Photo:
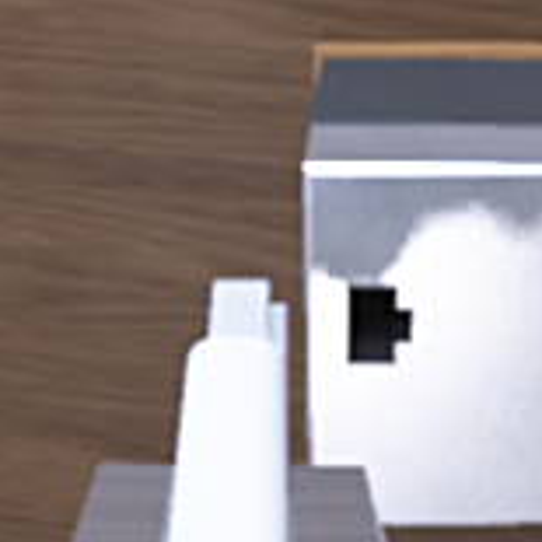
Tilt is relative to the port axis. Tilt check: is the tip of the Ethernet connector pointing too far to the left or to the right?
left
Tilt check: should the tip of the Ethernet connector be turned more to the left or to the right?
right
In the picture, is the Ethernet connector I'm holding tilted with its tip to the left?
Yes
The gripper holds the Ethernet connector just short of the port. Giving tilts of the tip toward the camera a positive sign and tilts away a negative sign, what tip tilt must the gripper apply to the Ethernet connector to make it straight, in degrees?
-9°
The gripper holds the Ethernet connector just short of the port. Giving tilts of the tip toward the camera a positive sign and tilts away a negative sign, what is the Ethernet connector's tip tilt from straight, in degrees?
+9°
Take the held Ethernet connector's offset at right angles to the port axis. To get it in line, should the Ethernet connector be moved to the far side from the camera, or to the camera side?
To the far side from the camera, 2.3 mm.
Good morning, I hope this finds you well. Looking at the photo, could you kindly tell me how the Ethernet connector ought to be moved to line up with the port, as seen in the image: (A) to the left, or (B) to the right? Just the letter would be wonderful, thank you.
B
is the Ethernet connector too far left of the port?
yes
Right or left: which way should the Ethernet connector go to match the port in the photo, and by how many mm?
Right, 17.2 mm
